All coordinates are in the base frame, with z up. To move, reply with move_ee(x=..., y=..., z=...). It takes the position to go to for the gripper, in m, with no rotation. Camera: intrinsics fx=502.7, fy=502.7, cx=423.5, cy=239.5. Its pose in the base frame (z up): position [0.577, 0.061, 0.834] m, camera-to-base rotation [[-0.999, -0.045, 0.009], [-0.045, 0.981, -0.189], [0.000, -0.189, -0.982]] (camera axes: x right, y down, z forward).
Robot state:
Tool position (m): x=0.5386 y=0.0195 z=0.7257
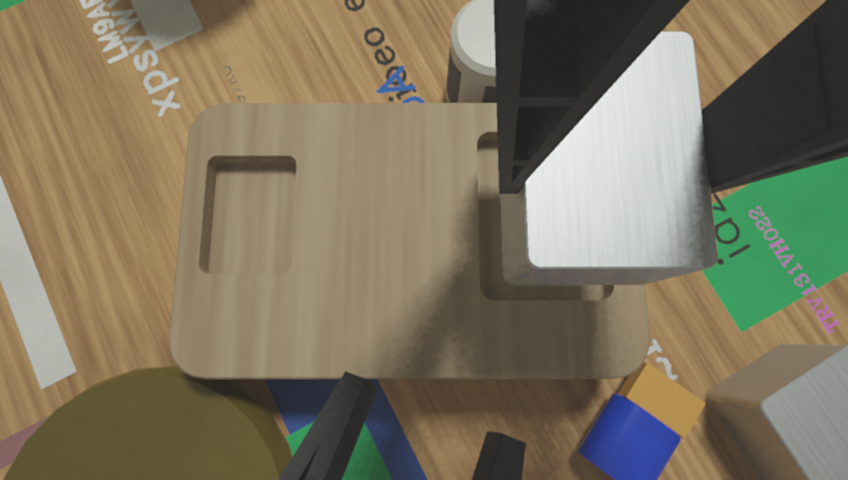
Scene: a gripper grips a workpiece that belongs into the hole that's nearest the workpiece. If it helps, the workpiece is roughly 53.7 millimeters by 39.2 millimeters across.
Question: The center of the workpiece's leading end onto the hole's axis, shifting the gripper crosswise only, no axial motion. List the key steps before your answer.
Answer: Now at x=0.5386 y=0.0195 z=0.7257
Move by x=0.0008 y=-0.0001 z=0.0000
x: 0.5386 + 0.0008 = 0.5394
y: 0.0195 - 0.0001 = 0.0194
z: 0.7257 + 0.0000 = 0.7257
Answer: move_ee(x=0.5394, y=0.0194, z=0.7257)
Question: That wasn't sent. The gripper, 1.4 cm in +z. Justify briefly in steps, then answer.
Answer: Now at x=0.5386 y=0.0195 z=0.7257
Move by x=0.0000 y=0.0000 z=0.0140
x: 0.5386 + 0.0000 = 0.5386
y: 0.0195 + 0.0000 = 0.0195
z: 0.7257 + 0.0140 = 0.7397
Answer: move_ee(x=0.5386, y=0.0195, z=0.7397)
